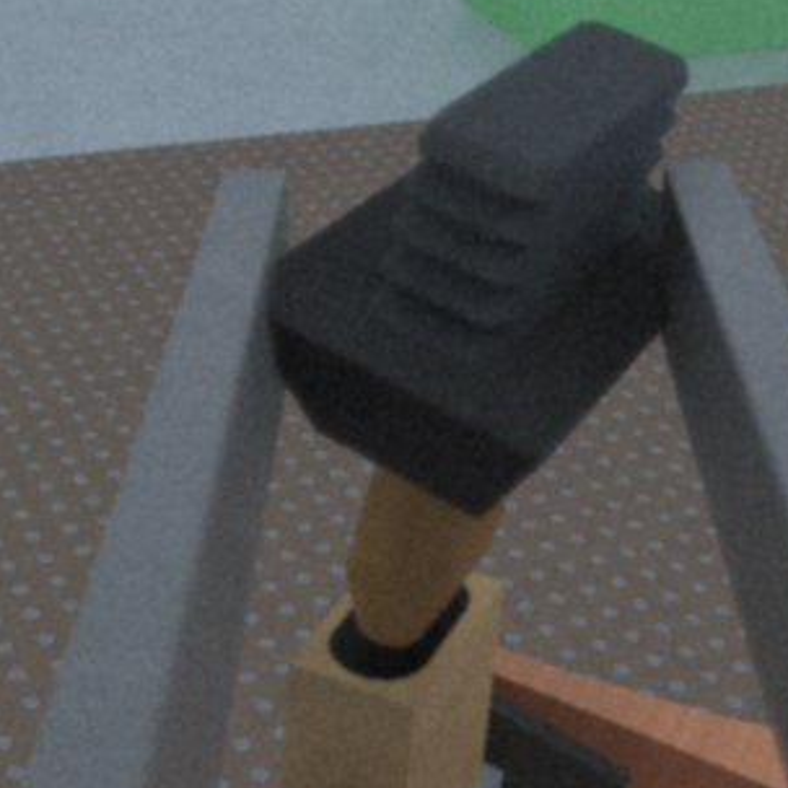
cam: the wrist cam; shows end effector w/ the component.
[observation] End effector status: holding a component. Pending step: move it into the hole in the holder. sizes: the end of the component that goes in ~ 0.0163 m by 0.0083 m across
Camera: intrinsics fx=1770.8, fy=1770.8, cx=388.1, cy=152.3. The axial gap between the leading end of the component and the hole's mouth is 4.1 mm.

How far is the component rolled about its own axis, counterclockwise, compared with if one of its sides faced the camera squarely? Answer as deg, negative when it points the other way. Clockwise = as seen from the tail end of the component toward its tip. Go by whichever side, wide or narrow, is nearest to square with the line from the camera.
-16
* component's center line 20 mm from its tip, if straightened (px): [424, 388]
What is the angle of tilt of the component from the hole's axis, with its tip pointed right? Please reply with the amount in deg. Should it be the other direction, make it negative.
-10
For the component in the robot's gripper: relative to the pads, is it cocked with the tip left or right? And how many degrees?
16° left
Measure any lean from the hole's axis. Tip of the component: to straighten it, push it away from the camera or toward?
Toward
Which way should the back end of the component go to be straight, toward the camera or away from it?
Away from the camera, by 4°.
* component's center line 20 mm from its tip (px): [467, 407]
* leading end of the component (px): [403, 605]
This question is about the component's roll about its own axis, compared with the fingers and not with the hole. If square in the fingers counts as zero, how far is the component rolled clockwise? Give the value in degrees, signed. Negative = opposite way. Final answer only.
28
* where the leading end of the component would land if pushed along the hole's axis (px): [399, 647]
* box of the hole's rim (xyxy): [328, 564, 470, 681]
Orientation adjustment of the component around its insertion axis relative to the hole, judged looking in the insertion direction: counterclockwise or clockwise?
counterclockwise
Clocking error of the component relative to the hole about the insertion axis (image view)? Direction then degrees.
CW 3 deg
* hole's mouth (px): [401, 620]
